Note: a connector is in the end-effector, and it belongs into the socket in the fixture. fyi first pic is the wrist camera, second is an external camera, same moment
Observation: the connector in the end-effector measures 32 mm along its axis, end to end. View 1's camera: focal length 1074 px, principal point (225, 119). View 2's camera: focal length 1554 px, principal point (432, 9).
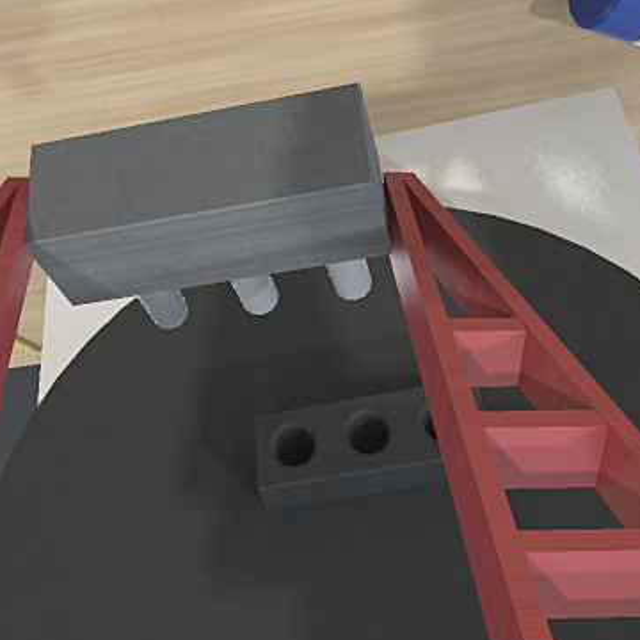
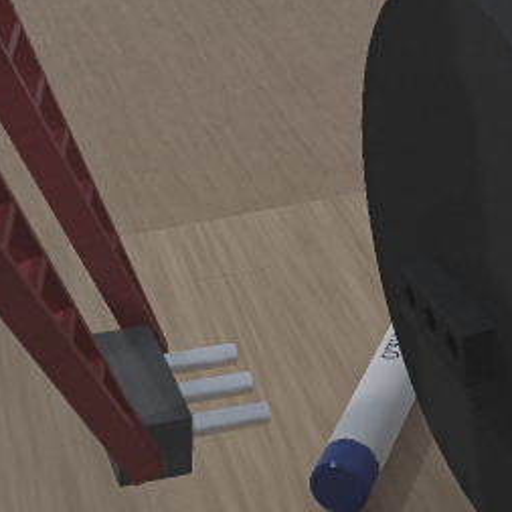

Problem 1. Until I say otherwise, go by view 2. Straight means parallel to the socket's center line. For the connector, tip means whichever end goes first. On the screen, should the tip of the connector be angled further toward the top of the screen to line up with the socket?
Yes

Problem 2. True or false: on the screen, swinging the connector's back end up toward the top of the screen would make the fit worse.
True

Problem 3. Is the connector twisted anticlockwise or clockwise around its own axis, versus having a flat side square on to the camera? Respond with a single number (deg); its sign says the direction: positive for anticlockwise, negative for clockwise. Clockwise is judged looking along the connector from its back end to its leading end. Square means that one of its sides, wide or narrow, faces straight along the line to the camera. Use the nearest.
-33

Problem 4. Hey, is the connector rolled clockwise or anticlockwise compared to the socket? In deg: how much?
2° clockwise

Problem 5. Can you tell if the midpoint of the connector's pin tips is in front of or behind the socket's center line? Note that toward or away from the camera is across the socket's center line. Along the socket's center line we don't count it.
In front

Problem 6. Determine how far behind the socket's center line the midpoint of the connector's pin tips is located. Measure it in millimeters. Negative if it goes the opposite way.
-6.2

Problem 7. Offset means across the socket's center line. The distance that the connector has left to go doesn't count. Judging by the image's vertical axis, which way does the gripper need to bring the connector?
Up

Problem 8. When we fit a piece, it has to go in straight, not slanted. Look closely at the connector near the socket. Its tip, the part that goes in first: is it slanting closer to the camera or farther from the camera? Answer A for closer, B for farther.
B

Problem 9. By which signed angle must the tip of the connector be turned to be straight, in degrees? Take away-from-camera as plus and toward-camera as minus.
-3°
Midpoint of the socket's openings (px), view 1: (367, 432)
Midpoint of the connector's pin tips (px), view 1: (260, 297)
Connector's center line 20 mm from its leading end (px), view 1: (221, 220)
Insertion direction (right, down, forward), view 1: [0.26, 0.65, 0.72]
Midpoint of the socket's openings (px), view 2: (429, 323)
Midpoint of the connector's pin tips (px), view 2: (250, 382)
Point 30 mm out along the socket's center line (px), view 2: (305, 356)
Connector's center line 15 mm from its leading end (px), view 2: (181, 394)
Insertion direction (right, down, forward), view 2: [0.92, -0.17, 0.36]
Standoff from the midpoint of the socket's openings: 44.6 mm
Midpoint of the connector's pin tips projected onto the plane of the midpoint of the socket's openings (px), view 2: (441, 331)
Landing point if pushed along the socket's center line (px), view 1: (328, 446)
